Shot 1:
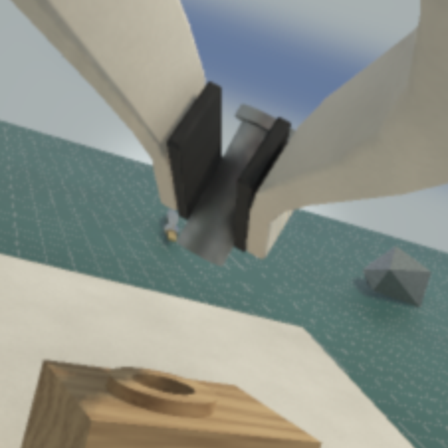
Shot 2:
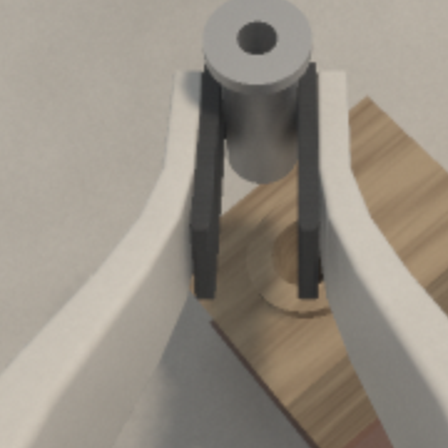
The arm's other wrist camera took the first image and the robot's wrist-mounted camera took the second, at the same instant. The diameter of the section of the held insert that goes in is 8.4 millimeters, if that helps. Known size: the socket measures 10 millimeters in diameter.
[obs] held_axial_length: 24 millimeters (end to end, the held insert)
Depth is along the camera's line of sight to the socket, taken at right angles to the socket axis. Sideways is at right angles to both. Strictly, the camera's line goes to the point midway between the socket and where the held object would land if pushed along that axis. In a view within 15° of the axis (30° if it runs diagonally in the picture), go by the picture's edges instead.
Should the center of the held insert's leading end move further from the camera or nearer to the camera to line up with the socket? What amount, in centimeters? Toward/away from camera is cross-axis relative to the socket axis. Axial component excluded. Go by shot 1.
0.35 cm nearer

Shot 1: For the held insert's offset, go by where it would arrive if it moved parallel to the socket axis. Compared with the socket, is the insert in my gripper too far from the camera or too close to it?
It's too far from the camera.

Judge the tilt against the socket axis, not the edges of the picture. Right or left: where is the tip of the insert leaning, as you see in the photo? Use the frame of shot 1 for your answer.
left

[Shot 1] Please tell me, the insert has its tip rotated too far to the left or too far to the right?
Too far to the left.

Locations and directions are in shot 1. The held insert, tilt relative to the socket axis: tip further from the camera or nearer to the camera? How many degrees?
3° further

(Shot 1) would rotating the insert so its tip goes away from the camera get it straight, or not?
no
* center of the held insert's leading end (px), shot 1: (199, 253)
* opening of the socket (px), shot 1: (163, 384)
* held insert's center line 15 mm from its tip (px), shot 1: (244, 171)
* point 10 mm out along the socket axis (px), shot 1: (179, 320)
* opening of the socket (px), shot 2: (308, 251)
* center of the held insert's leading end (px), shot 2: (262, 152)
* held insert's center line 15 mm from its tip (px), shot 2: (259, 85)
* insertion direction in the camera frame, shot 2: [0.26, 0.48, 0.84]
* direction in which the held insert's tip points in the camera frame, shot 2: [0.00, 0.50, 0.87]
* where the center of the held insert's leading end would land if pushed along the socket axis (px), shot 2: (306, 227)
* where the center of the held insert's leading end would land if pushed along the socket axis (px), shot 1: (168, 379)
